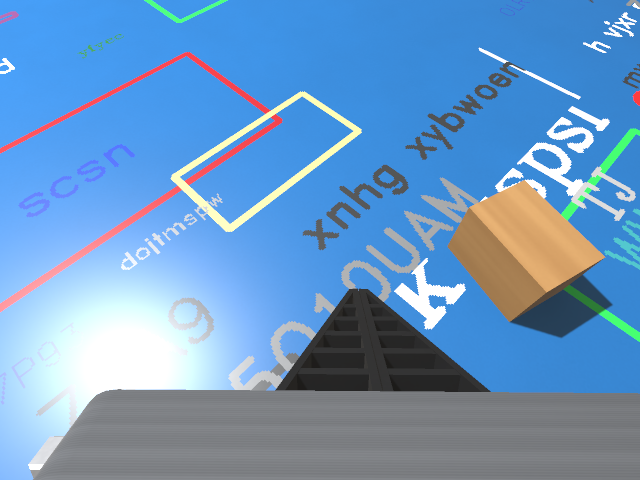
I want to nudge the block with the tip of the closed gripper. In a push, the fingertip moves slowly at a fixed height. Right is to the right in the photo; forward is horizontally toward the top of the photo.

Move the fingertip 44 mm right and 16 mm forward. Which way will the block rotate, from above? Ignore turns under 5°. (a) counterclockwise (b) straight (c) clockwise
b

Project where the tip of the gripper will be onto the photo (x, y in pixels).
[502, 256]

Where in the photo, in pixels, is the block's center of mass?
[516, 251]

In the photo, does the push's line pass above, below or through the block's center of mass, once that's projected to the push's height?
Through it
